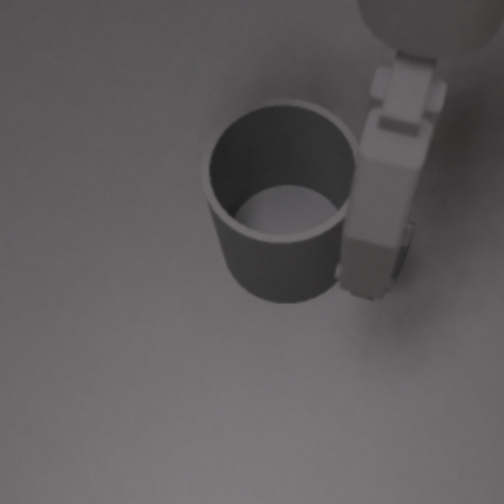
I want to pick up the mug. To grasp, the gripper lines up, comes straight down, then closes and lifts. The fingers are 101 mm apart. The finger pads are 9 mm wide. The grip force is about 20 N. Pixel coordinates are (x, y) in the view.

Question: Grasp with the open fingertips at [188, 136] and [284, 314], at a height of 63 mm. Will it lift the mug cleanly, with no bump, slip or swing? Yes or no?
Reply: No
